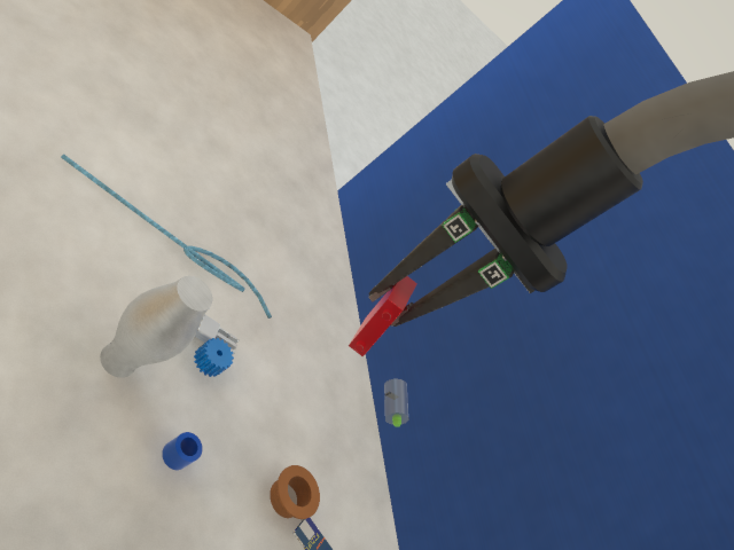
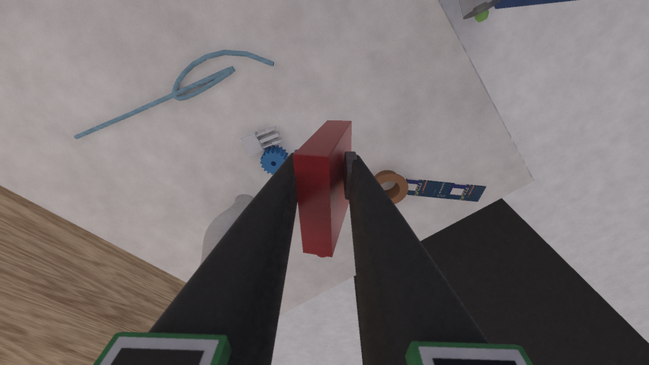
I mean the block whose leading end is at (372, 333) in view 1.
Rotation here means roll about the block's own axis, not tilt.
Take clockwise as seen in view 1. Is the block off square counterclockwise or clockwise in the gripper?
Counterclockwise
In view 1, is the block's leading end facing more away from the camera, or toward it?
Toward
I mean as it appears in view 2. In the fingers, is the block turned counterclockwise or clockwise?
Clockwise
